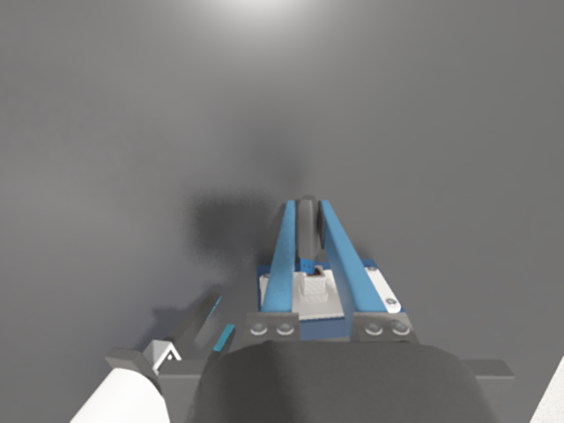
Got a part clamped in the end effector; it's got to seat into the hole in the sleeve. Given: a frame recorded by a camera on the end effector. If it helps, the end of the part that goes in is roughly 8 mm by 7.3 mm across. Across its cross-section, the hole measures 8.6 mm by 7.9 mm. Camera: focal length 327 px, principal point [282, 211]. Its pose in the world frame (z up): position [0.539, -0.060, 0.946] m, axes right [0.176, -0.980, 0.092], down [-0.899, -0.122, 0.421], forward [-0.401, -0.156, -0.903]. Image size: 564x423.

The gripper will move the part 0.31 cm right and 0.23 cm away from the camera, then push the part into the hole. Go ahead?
Not yet. Turn the part 31 degrees counterclockwise, as seen from its back end. Then make that move, and slide it straight in.

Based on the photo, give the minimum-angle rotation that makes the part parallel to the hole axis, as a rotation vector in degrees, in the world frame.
[0, 0, -2]

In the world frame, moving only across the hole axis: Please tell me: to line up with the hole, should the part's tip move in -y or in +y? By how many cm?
-y, 0.34 cm

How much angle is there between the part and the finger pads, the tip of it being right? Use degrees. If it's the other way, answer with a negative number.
2

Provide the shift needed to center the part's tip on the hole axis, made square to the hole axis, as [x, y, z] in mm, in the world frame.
[0.7, -3.4, -1.7]

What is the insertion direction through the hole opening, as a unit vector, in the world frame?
[-0.98, -0.19, 0.00]

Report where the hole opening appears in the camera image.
[313, 271]

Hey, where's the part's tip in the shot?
[308, 270]

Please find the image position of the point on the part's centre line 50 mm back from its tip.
[308, 199]

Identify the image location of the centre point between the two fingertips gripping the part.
[307, 214]

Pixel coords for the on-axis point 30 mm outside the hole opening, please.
[314, 231]

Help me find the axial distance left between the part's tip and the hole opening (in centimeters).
0.25 cm

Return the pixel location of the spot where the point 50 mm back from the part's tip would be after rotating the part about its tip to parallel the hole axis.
[310, 199]

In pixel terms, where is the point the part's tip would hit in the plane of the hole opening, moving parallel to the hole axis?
[308, 273]
